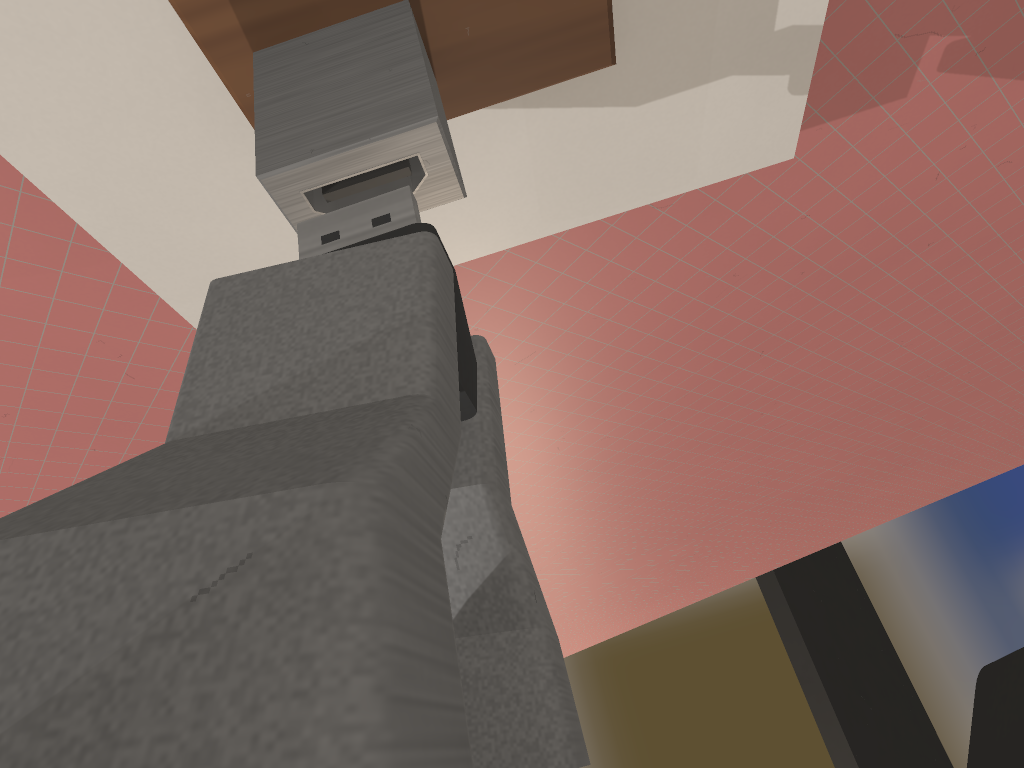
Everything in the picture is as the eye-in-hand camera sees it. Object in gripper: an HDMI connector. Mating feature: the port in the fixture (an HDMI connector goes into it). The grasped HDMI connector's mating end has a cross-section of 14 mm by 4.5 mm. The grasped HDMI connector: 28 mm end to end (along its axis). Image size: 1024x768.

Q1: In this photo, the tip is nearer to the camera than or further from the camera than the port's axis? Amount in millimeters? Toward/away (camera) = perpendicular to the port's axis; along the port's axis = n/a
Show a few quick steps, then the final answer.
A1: Tip at (360, 216), port at (368, 189)
Gap along the axis ≈ 4.1 mm
Pushed straight in, it lands at (357, 193)
Its miss has a component of 2.7 px further from the camera
Scale that way ≈ 6.51 px/mm
Offset = 2.7 / 6.51 = 0.4 mm
Answer: further, 0.4 mm

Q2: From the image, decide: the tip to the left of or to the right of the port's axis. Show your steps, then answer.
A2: Tip at (360, 216), port at (368, 189)
Gap along the axis ≈ 4.1 mm
Pushed straight in, it lands at (357, 193)
Its miss has a component of 11.5 px to the left
Scale that way ≈ 8.31 px/mm
Offset = 11.5 / 8.31 = 1.4 mm
Answer: left

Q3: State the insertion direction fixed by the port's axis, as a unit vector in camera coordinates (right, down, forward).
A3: [-0.22, -0.83, 0.51]

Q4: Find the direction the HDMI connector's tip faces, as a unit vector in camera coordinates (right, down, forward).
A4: [-0.22, -0.83, 0.51]

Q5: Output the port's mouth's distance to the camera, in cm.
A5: 8.5 cm
